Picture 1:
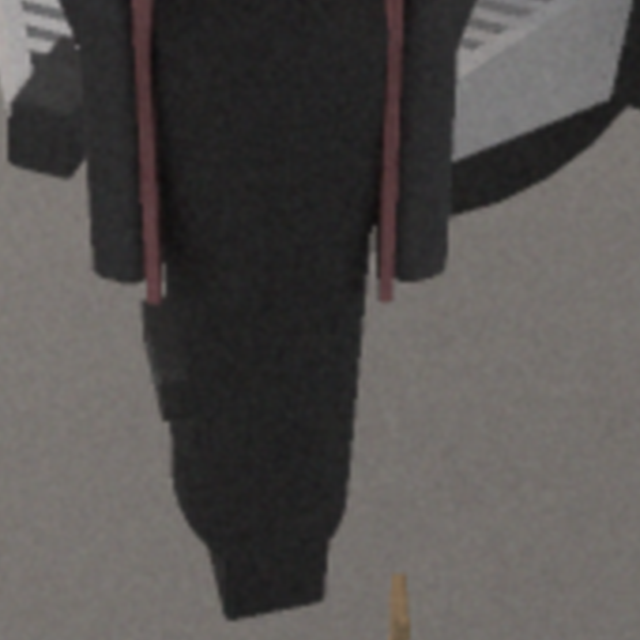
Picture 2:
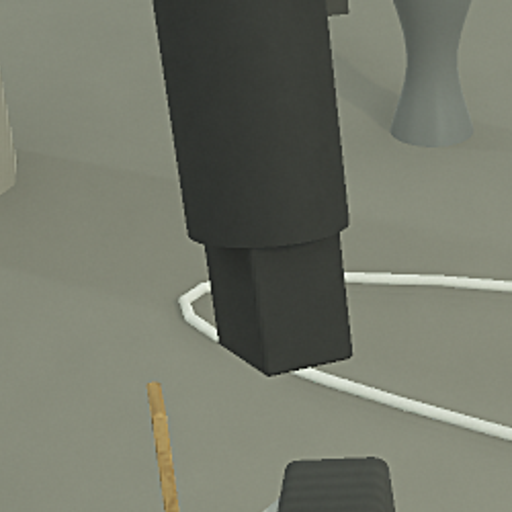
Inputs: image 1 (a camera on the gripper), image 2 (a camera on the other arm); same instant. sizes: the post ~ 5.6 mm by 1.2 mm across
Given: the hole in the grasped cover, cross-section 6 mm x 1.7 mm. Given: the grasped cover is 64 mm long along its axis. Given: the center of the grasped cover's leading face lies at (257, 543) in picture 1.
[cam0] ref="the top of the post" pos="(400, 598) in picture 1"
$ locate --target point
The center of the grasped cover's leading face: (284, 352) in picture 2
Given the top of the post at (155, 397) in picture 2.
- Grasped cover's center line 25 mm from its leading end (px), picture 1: (262, 374)
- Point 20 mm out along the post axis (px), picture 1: (408, 411)
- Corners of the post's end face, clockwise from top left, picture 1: (391, 572), (406, 571), (410, 625), (394, 625)
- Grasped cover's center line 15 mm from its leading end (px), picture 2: (261, 176)
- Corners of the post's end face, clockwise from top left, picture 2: (145, 381), (159, 379), (166, 413), (151, 415)
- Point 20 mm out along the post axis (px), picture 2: (126, 185)
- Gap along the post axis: 4.2 mm
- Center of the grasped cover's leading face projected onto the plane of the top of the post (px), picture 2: (287, 392)
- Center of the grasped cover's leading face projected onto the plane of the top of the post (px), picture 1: (258, 579)
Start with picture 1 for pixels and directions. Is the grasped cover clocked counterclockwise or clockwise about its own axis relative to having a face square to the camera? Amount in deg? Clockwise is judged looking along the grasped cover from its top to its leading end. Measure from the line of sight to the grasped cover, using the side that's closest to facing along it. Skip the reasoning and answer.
14.4° counterclockwise
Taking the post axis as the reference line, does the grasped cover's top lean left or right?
Right
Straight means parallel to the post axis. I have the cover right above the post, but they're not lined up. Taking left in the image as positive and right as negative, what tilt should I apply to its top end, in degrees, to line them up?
1.7°
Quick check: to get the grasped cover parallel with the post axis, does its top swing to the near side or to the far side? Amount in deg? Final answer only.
15.9° to the far side
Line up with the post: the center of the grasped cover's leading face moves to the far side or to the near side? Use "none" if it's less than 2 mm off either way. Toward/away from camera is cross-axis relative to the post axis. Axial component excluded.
none
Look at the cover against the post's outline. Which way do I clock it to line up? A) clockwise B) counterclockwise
A
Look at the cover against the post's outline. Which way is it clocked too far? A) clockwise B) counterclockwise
B
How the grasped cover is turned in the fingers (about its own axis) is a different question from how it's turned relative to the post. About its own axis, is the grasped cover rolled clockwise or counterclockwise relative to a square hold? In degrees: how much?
13.0° counterclockwise
